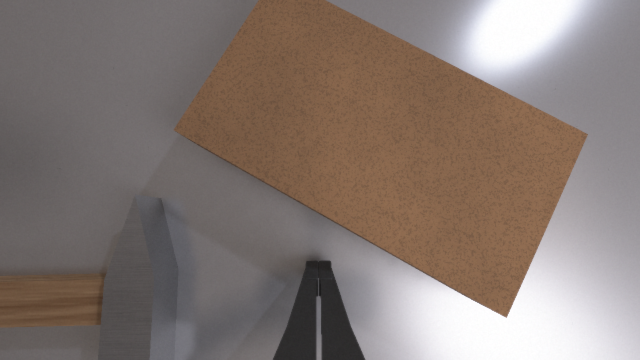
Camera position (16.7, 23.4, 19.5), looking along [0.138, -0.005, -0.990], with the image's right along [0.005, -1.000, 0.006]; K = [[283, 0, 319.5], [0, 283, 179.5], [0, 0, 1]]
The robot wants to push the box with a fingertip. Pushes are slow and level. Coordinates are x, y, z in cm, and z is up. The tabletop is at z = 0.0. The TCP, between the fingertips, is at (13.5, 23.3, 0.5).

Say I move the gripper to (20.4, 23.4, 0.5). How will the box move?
It slides, and turns clockwise by about 15° (seen from above).
